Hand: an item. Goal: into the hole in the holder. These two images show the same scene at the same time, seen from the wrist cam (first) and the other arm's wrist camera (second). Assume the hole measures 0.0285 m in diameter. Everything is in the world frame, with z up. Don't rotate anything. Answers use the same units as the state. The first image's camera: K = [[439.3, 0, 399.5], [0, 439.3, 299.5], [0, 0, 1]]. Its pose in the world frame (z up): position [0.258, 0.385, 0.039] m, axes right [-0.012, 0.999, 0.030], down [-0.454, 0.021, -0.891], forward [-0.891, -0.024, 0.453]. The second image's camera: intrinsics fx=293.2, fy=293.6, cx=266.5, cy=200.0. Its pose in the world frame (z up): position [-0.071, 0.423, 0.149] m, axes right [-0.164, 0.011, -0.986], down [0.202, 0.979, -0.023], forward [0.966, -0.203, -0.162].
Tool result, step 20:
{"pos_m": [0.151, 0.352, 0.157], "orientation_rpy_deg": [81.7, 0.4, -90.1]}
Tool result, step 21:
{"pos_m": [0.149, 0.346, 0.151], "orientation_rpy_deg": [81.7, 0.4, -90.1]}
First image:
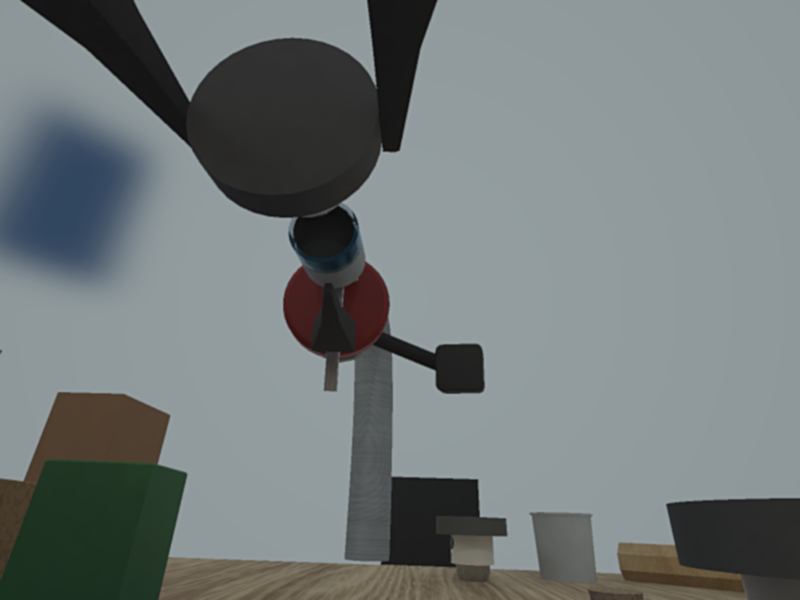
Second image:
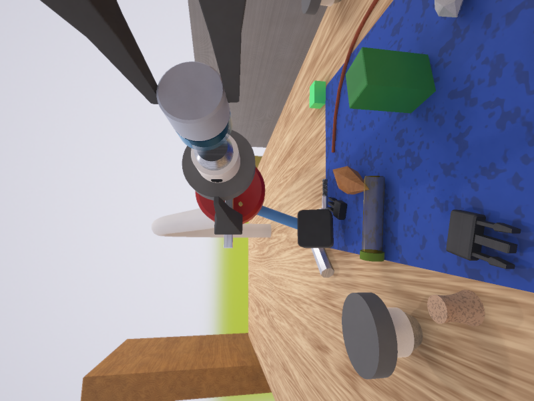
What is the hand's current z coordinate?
0.151 m
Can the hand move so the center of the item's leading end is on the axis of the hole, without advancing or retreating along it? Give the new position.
[0.149, 0.345, 0.150]
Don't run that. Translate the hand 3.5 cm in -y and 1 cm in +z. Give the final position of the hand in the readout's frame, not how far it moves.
[0.149, 0.311, 0.161]
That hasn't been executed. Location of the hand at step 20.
[0.151, 0.352, 0.157]
